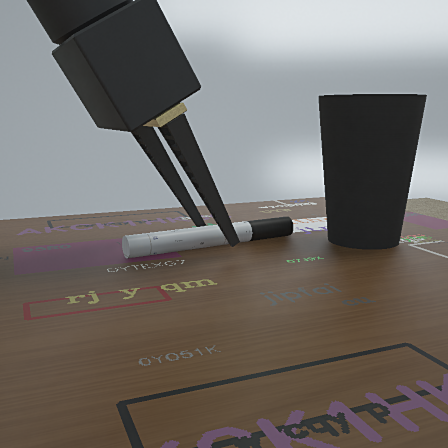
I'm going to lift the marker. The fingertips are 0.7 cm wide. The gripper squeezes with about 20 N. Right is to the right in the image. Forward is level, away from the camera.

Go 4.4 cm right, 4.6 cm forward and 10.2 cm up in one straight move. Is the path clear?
Yes.
